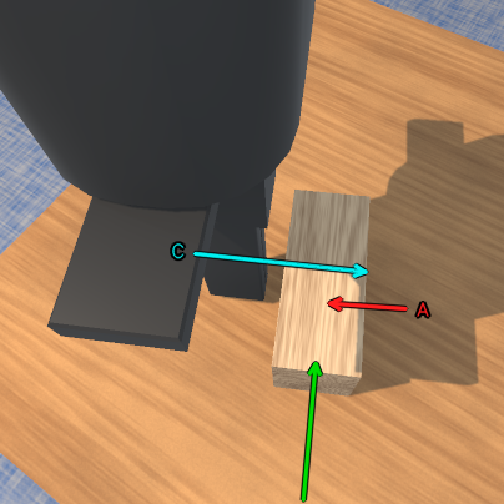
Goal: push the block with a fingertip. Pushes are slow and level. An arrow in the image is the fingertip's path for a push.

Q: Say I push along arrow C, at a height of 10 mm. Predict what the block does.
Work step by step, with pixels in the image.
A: The push goes from (195, 253) to (365, 271).
In the image, it goes mostly right.
The center of mass is at (321, 292). Projected to the push's height, it's at (320, 298).
The push's line passes above the center of mass.
Pushing right, above the center of mass, turns it clockwise.
Answer: It slides, and turns clockwise by about 55° (seen from above).
